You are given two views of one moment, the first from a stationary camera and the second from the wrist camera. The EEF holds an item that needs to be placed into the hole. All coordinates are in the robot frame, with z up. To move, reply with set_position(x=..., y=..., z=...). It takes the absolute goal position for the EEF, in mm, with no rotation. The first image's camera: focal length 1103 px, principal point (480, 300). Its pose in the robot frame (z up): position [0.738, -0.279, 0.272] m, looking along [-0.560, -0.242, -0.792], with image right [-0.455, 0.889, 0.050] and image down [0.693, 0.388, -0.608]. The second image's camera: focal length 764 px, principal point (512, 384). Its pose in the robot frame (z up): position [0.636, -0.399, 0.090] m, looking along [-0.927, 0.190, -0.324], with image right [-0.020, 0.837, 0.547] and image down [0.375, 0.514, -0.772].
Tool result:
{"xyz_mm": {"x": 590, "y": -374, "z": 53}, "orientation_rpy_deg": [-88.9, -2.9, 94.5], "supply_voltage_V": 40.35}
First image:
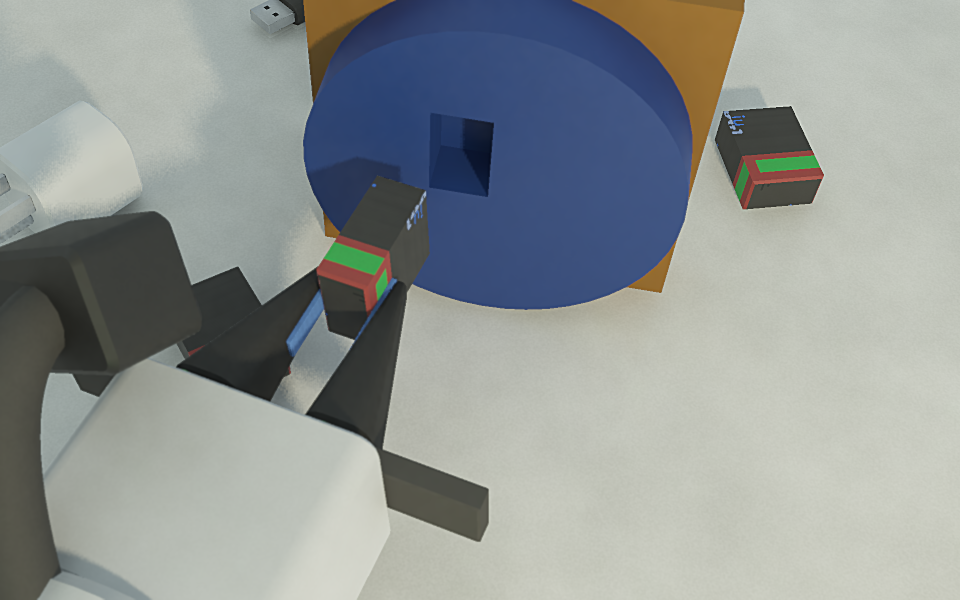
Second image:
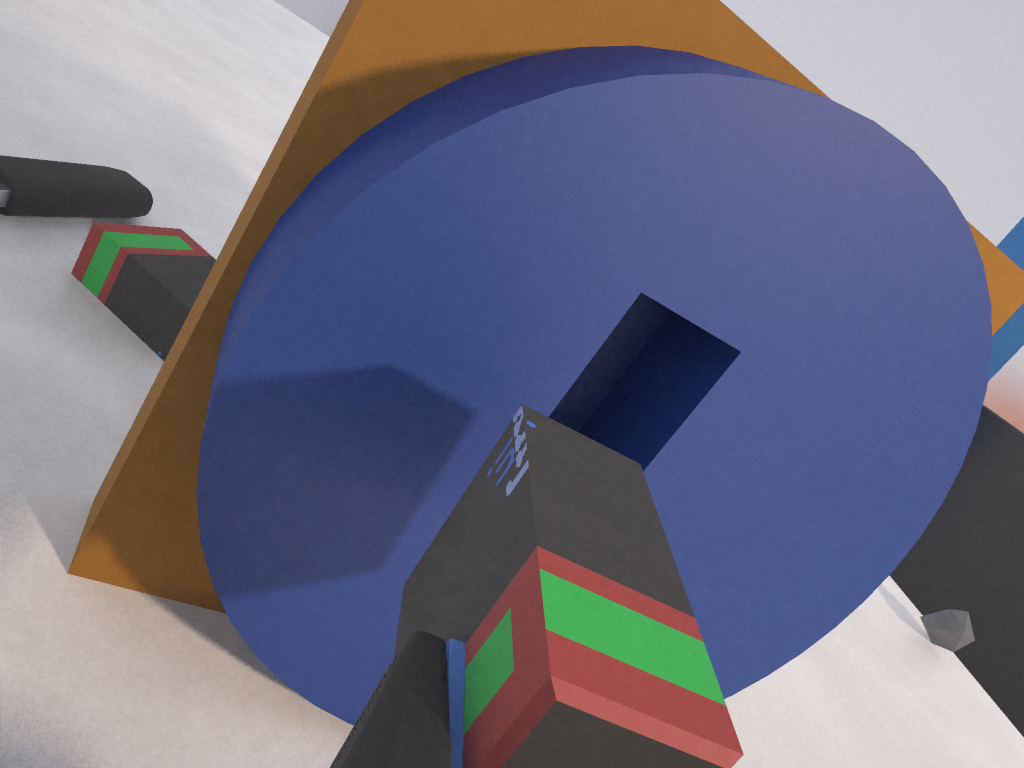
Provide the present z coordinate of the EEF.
53 mm
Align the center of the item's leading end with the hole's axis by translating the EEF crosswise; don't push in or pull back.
set_position(x=587, y=-363, z=64)
